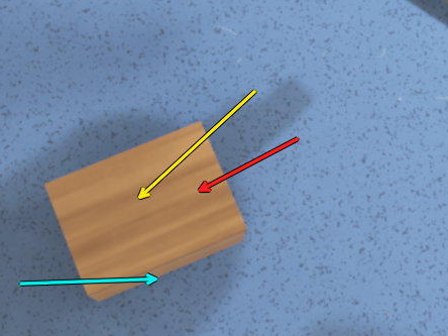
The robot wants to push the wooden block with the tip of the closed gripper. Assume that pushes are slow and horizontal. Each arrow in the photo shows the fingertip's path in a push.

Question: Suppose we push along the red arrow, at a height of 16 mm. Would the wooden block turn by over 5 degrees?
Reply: No.

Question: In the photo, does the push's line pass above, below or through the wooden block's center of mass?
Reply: Through it

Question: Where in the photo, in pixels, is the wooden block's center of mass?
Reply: (147, 214)

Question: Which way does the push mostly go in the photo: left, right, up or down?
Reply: left

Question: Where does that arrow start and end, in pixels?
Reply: From (297, 139) to (200, 190)
